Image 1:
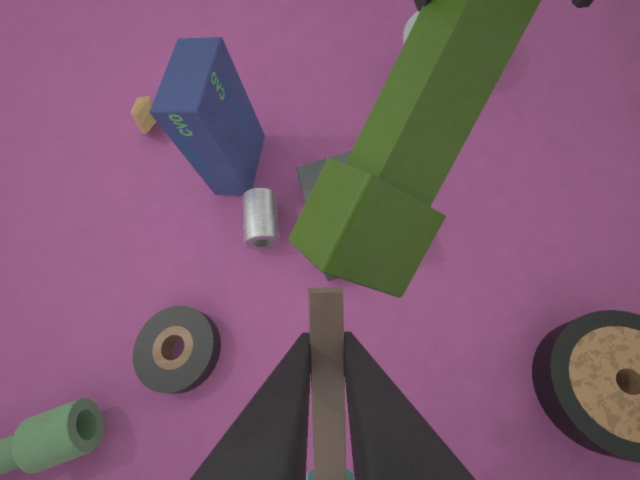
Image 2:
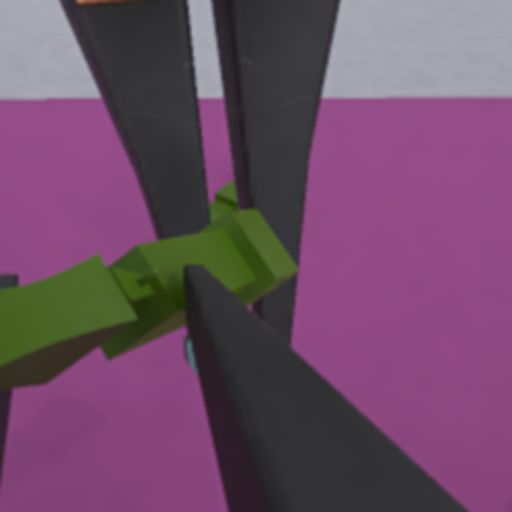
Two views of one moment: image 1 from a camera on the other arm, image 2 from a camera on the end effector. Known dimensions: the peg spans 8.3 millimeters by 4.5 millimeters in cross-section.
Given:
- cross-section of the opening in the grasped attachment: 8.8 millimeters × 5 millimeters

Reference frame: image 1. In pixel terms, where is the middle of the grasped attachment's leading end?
[344, 269]
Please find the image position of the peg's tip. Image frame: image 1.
[325, 289]
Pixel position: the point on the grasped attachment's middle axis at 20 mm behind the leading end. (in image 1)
[402, 156]
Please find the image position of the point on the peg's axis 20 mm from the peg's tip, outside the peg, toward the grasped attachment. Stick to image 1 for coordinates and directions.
[323, 206]
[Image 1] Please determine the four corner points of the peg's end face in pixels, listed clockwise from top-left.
[308, 287], [342, 286], [343, 292], [307, 293]
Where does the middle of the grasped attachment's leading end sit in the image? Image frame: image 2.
[240, 264]
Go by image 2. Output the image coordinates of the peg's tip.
[262, 410]
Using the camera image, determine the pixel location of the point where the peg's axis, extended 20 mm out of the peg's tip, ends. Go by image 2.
[287, 439]
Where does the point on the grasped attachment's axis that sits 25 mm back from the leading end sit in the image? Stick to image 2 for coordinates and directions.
[189, 281]
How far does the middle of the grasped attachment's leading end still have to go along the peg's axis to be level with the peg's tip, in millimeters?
12.0 mm
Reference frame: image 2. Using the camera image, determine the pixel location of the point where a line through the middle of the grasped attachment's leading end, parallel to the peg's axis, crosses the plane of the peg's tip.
[229, 261]
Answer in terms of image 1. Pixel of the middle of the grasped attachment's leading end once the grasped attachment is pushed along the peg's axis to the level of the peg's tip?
[345, 338]
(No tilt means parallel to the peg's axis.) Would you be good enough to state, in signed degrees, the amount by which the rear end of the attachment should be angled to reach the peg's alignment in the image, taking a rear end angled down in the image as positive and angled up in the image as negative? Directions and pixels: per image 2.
-3°
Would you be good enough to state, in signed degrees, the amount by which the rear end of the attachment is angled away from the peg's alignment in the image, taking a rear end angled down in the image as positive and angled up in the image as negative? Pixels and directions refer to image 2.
+3°
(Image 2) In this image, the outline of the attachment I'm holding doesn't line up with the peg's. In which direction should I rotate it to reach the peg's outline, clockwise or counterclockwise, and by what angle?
Clockwise, 28°.
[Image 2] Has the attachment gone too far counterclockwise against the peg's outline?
Yes
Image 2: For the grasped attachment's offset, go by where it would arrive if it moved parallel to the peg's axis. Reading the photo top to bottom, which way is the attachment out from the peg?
Toward the top
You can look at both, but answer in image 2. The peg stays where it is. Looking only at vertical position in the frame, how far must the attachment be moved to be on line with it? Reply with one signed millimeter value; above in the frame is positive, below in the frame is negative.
-27.2 mm
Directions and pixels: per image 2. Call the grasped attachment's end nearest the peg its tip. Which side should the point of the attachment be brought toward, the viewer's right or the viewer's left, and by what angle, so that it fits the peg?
The viewer's left, 28°
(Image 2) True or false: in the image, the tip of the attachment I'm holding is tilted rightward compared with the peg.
True
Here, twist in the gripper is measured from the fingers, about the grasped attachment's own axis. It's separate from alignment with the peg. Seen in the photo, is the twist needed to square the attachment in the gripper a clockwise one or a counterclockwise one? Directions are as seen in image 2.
It's a clockwise twist.
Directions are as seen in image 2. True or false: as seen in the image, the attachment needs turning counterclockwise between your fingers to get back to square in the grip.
False
